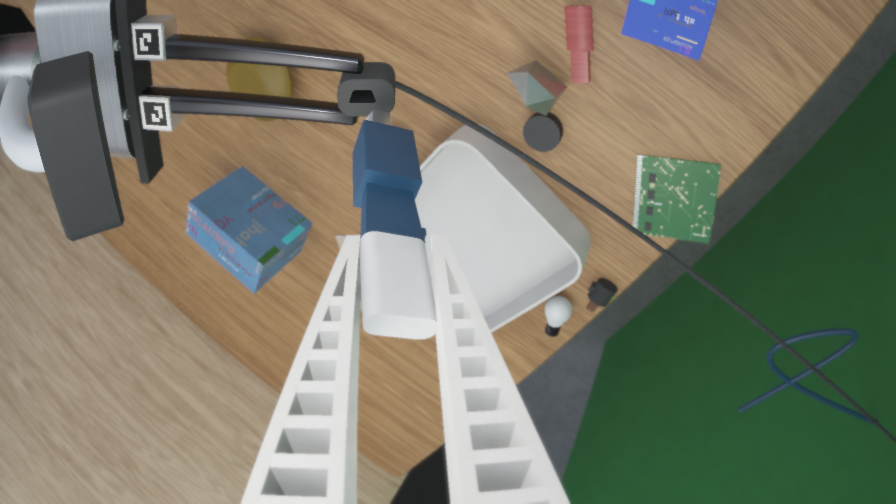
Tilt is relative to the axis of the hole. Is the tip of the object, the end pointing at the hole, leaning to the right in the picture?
No
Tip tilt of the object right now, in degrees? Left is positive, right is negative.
+5°
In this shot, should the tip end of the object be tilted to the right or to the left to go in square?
It should be tilted to the right.
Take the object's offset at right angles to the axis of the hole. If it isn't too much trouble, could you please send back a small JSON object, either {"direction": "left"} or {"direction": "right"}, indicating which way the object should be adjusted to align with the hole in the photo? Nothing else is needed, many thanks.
{"direction": "left"}
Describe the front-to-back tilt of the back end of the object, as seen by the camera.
Leaning away from the camera
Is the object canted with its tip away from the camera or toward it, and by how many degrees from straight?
Tip toward the camera, 5°
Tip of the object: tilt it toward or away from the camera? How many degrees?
Away, 5°
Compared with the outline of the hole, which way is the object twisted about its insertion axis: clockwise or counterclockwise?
It's twisted clockwise.
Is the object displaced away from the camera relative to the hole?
Yes
